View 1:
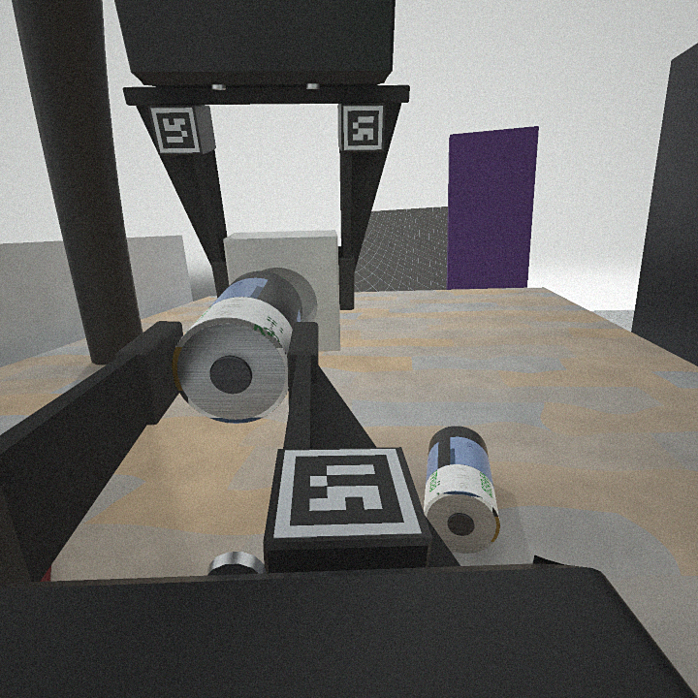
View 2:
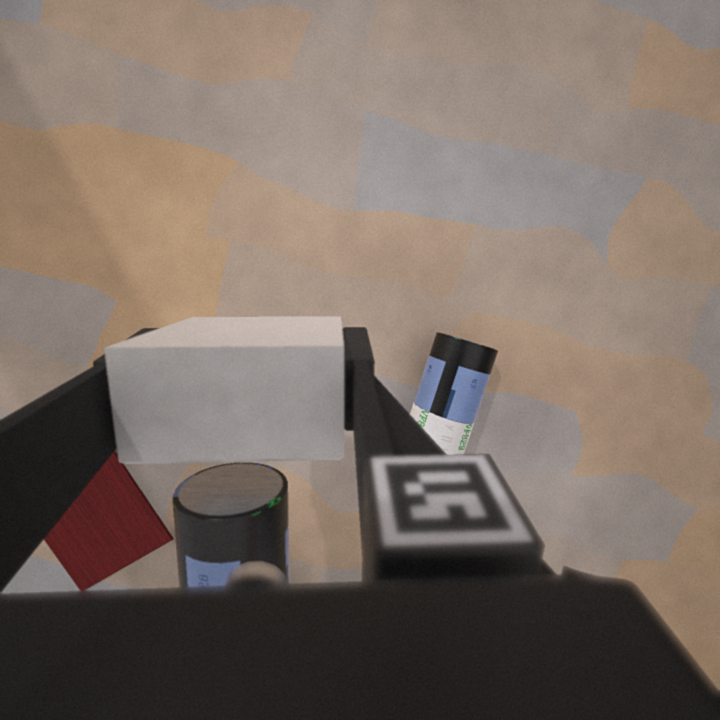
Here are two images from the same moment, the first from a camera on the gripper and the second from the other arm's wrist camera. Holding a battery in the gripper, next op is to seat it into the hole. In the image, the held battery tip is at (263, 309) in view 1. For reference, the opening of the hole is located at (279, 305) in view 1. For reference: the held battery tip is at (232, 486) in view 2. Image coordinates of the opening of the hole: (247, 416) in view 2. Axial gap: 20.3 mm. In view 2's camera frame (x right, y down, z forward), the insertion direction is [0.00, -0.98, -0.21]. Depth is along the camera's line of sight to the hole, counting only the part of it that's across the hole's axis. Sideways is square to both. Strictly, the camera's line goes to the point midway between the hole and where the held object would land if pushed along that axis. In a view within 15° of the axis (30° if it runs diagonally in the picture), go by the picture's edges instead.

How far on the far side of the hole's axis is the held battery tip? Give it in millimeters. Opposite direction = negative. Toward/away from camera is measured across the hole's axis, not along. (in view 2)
-3.0
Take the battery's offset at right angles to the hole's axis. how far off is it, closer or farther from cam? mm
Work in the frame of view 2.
closer, 3.0 mm
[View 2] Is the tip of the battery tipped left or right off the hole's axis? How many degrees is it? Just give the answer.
Right, 1°
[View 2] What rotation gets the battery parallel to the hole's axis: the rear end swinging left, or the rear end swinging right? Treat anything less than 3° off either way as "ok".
ok
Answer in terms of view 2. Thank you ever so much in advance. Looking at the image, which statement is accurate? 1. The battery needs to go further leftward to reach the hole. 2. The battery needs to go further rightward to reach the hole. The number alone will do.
2
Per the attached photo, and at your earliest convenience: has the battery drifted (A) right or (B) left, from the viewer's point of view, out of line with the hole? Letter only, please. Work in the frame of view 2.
B
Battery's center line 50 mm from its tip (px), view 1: (239, 358)
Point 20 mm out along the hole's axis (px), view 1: (275, 318)
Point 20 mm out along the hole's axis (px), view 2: (250, 478)
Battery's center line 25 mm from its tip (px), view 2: (235, 559)
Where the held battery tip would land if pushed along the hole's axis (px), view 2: (228, 422)
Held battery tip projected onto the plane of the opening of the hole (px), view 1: (268, 297)
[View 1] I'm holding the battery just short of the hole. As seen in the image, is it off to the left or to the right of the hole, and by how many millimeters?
To the left, 5.9 mm
